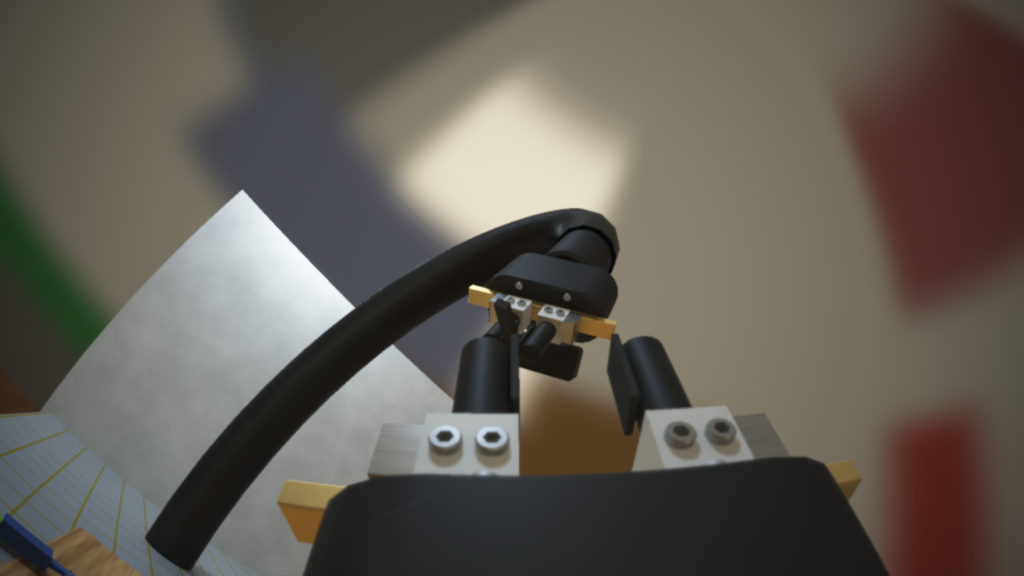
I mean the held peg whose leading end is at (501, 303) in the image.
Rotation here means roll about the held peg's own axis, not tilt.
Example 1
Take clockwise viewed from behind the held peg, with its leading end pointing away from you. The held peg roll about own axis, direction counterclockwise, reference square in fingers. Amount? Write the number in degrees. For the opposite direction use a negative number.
10
